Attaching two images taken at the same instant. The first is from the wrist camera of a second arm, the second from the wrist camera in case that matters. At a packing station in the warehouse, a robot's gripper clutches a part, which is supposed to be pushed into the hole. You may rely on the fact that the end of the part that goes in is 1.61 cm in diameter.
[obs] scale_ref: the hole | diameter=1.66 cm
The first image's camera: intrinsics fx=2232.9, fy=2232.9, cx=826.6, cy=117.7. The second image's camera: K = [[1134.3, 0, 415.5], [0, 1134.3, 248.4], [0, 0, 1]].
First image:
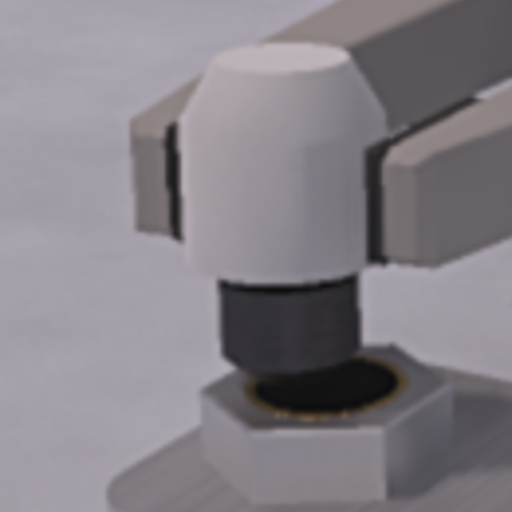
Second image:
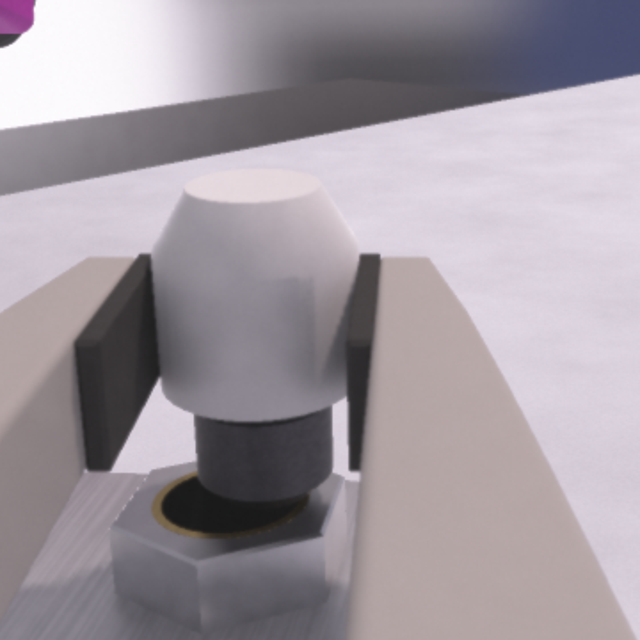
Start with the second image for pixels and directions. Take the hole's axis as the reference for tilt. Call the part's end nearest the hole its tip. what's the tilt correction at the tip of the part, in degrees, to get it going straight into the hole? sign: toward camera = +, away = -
+3°
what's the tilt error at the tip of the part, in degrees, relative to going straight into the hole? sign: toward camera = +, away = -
-3°
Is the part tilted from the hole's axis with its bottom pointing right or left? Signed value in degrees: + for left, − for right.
1
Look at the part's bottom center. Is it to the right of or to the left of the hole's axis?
Right
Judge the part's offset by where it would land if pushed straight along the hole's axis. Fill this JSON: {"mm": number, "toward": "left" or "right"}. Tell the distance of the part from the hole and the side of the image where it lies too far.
{"mm": 4.3, "toward": "right"}
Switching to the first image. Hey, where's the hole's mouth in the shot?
(327, 385)
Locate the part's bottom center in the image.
(292, 367)
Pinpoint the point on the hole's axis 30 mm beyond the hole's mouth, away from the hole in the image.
(318, 138)
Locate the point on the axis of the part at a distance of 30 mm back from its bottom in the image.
(283, 117)
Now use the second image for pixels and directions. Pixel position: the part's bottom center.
(266, 484)
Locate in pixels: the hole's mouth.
(231, 499)
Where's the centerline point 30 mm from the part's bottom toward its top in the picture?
(255, 245)
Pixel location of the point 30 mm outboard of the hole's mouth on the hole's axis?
(214, 257)
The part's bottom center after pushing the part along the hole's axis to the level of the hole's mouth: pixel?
(267, 497)
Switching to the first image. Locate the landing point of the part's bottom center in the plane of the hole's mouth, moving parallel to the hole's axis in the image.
(292, 380)
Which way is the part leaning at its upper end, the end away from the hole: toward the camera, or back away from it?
Back away from it
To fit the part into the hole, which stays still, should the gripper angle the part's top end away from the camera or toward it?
Angle the top end 3 degrees toward the camera.
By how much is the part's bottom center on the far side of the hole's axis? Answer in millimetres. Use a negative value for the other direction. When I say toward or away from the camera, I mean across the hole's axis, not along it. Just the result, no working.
1.9
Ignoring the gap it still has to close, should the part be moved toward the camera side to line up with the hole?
Yes
